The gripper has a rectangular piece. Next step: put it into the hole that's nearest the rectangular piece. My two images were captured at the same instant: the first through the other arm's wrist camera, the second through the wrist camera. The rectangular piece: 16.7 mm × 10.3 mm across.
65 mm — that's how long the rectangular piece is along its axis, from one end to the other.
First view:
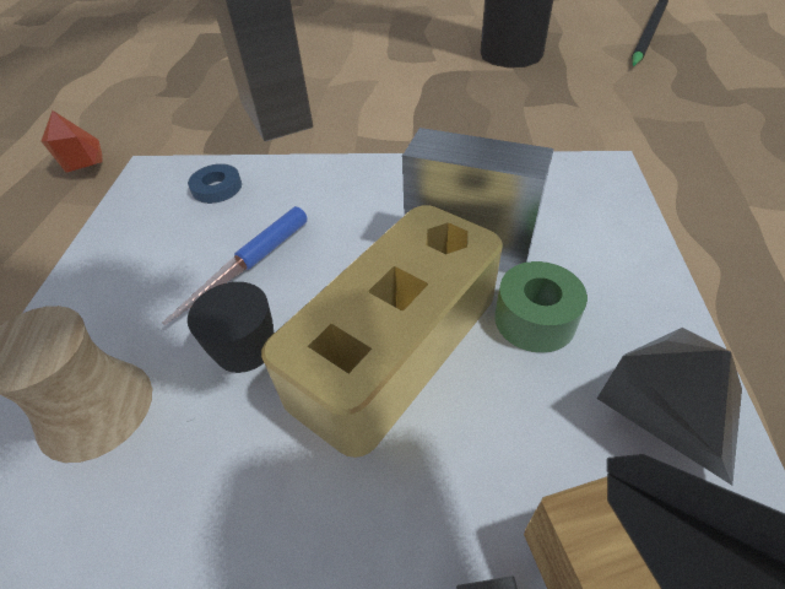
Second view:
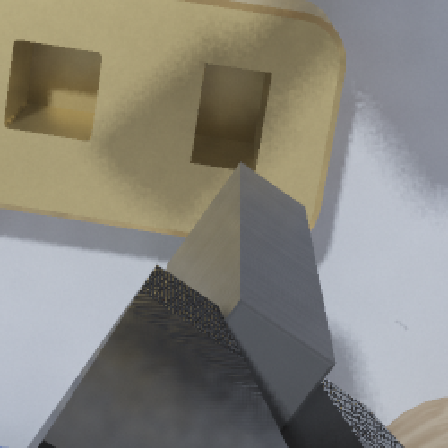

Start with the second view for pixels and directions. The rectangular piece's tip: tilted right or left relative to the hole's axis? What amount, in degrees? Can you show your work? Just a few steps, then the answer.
Tip at (235, 235)
30 mm back along its center line: (234, 297)
If it were straight, that would be at (234, 297)
The difference has a component of 0.0 px right
At about 8.98 px/mm, that's 0.0 / 8.98 = 0.0 mm
Its back end leans asin(0.0 / 30) = 0° that way
Final answer: 0 deg
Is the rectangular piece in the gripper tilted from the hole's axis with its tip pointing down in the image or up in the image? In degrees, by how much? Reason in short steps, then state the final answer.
Tip at (235, 235)
30 mm back along its center line: (234, 297)
If it were straight, that would be at (234, 297)
The difference has a component of 0.0 px up in the image
At about 8.64 px/mm, that's 0.0 / 8.64 = 0.0 mm
Its back end leans asin(0.0 / 30) = 0° that way
Final answer: 0 deg
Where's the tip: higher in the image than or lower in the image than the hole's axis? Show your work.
Tip at (235, 235), hole at (230, 118)
Gap along the axis ≈ 83.8 mm
Pushed straight in, it lands at (237, 130)
Its miss has a component of 11.4 px down in the image
Scale that way ≈ 5.41 px/mm
Offset = 11.4 / 5.41 = 2.1 mm
Final answer: Lower
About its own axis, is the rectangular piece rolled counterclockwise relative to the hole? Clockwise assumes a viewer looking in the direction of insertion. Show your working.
Across its tip, its midline runs from (203, 213) to (267, 257)
Matched to the hole, that would run from (196, 229) to (274, 241)
So it's rolled about 26° clockwise
Final answer: No
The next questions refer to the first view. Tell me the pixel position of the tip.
(276, 117)
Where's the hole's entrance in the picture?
(339, 347)
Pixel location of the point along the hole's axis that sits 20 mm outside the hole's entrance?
(331, 310)
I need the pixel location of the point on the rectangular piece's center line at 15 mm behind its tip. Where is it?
(258, 41)
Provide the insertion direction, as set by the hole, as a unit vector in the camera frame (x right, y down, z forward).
[0.05, 0.66, 0.75]
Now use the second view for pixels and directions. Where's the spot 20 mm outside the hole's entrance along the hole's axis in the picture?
(229, 136)
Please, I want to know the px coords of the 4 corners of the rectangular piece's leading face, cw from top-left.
(240, 161), (305, 206), (230, 307), (167, 263)
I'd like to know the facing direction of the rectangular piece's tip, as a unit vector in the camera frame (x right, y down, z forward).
[0.04, -0.29, 0.96]
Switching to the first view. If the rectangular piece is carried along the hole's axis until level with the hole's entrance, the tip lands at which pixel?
(332, 347)
